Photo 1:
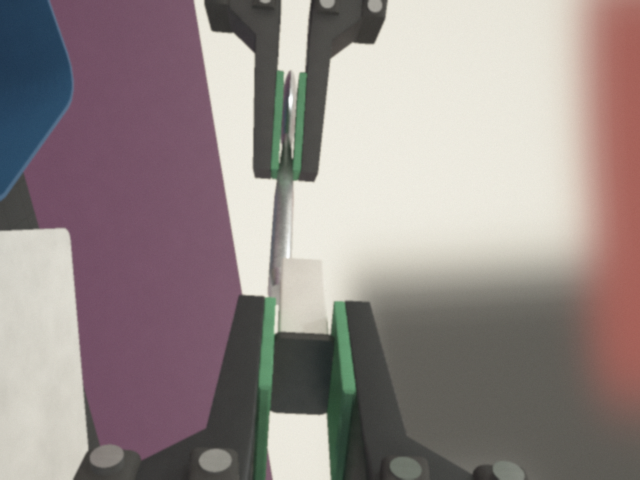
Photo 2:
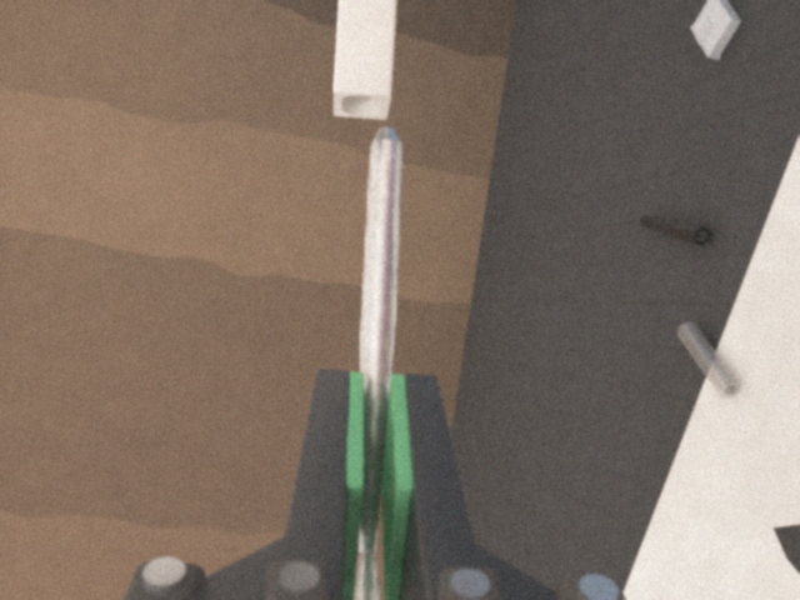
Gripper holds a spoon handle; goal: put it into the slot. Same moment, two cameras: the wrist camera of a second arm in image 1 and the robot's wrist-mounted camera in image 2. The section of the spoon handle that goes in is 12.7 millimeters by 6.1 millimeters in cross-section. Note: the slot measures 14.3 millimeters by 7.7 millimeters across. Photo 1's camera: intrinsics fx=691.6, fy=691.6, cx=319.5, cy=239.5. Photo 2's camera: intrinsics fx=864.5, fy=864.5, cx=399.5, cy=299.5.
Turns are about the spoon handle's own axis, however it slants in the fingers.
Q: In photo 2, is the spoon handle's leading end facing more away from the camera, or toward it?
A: away
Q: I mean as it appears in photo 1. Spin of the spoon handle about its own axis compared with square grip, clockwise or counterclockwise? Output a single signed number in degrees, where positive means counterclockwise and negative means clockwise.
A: 0
